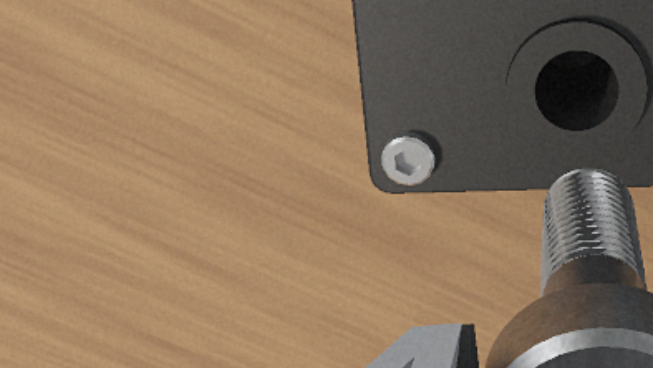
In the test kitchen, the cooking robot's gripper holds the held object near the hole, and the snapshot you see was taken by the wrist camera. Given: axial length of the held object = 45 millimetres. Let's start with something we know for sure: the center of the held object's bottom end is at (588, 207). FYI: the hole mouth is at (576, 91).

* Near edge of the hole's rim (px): (572, 50)
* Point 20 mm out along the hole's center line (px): (583, 150)
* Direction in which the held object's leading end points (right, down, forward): [-0.02, -0.46, 0.89]
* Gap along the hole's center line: 29.3 mm
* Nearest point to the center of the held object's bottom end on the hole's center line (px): (587, 183)
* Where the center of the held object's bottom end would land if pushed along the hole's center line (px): (577, 112)
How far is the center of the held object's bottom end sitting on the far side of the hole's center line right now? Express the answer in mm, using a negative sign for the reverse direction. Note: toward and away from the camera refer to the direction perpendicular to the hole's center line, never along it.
2.9
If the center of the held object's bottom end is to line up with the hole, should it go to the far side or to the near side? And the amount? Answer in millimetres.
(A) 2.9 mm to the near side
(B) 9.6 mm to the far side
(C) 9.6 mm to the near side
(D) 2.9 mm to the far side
A
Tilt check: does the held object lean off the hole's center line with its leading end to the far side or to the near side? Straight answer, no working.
Far side
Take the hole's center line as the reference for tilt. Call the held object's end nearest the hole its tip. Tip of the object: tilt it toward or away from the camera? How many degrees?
Toward, 1.5°
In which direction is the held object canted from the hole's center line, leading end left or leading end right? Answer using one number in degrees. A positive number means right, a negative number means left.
1.0
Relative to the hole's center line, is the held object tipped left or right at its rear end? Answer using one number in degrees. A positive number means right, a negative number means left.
-1.0
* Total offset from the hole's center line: 2.9 mm
